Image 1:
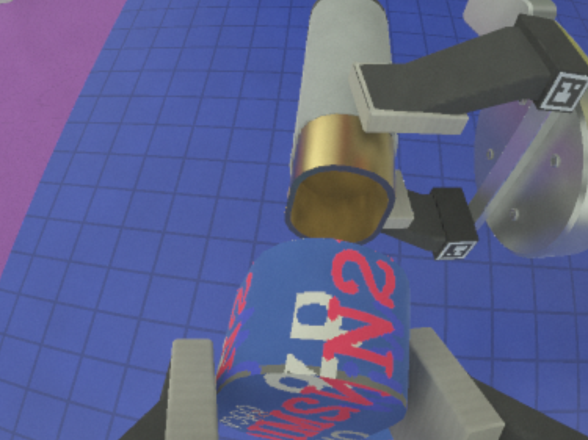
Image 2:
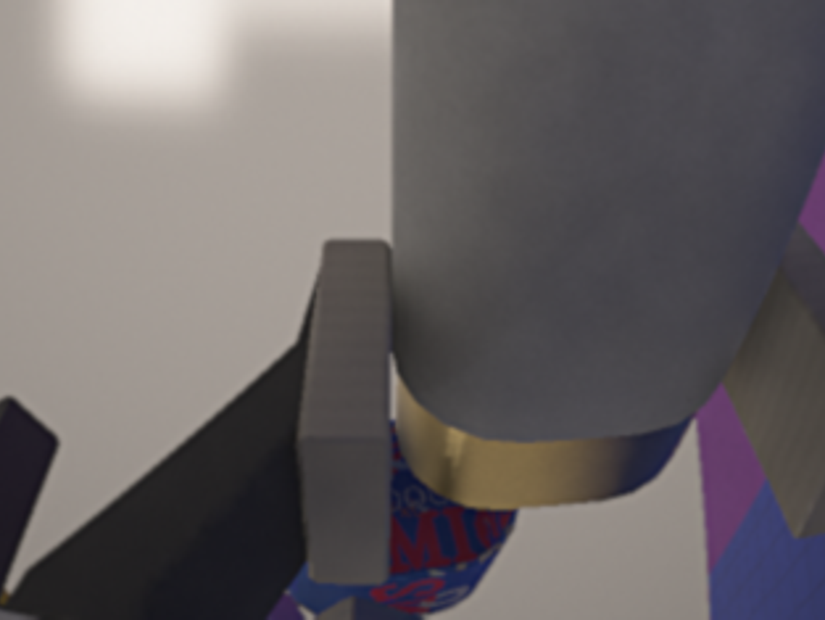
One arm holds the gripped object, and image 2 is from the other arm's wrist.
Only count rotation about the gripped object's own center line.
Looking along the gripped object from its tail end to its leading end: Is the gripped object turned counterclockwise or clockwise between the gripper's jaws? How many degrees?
clockwise, 12°
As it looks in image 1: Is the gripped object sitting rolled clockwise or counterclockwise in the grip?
clockwise
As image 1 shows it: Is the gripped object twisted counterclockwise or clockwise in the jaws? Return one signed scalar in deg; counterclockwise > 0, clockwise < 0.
-12
